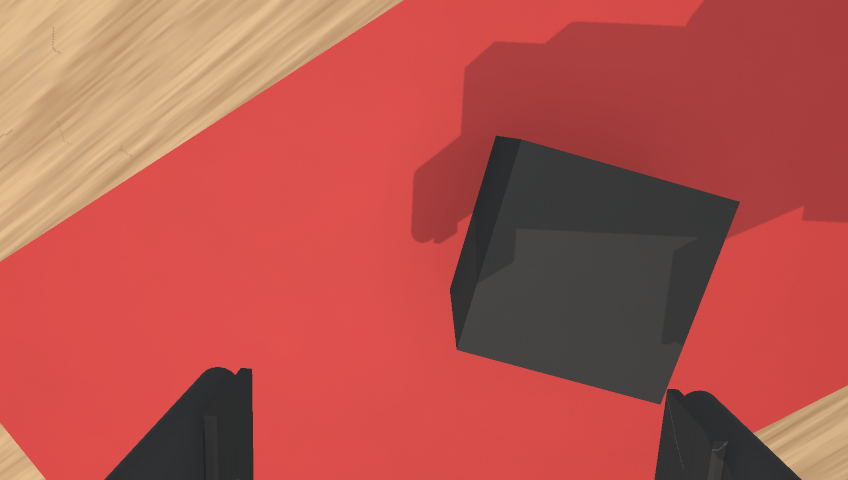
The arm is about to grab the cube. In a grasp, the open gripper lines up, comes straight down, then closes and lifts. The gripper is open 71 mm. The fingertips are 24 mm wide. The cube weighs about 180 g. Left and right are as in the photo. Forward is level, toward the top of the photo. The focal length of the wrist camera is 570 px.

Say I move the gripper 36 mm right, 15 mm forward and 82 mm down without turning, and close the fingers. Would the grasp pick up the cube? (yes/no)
yes
